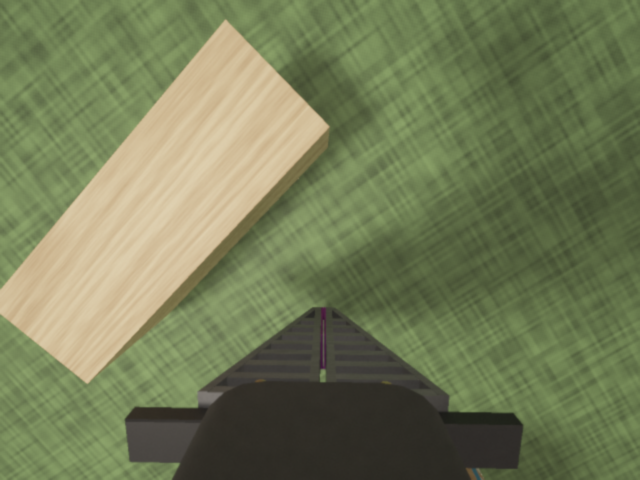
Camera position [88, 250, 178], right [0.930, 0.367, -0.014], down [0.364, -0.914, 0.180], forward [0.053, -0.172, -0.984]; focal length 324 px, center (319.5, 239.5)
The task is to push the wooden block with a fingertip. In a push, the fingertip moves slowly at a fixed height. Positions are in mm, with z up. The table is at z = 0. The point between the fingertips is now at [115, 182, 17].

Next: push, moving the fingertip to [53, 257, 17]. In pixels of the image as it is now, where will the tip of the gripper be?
[262, 139]

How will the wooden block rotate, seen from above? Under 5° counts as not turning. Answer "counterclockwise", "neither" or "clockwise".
counterclockwise

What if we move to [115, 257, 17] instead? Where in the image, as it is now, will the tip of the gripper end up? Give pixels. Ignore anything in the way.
[380, 187]

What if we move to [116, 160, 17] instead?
[310, 357]
